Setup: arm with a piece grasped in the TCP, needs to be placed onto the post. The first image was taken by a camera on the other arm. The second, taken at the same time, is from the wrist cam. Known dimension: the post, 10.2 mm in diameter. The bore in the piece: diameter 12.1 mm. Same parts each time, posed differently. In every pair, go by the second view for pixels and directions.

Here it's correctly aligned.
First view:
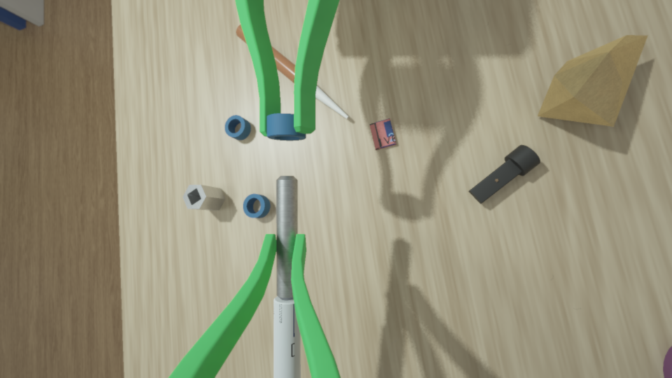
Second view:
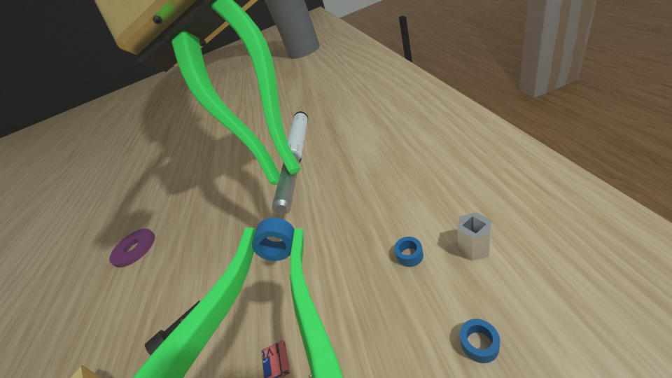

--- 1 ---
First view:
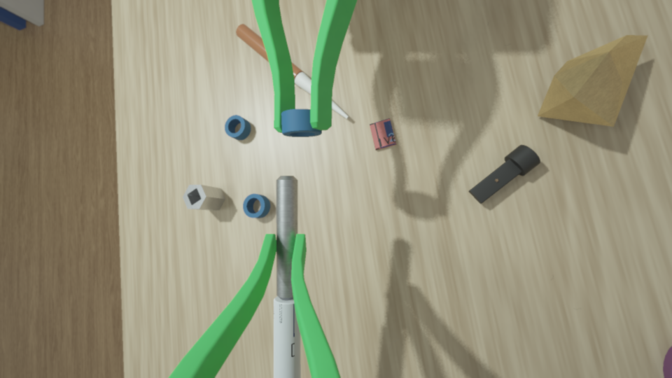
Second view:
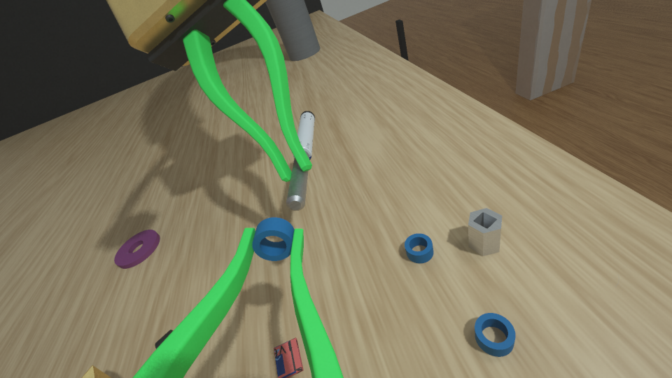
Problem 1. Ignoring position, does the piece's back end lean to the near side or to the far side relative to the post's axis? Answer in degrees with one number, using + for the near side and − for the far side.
2
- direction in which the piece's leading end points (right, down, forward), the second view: [-0.05, -0.52, 0.85]

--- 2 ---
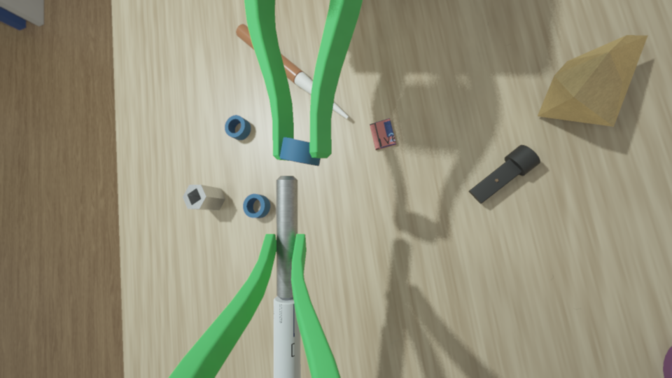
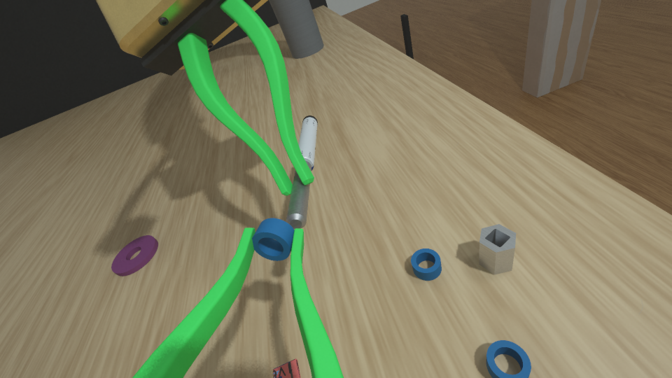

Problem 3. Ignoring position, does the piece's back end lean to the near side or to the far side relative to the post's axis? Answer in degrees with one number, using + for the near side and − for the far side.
-5
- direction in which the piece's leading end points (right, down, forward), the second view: [0.19, -0.58, 0.79]
